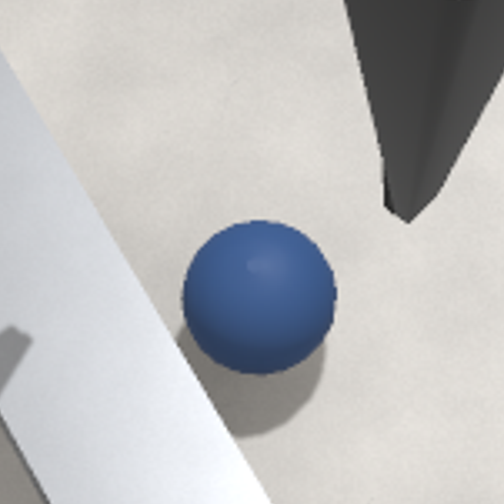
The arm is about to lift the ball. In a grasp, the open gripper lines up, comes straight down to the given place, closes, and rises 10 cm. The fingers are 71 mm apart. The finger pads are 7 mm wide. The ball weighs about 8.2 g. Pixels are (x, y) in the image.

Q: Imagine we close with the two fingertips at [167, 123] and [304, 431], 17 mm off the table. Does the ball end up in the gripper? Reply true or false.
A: true
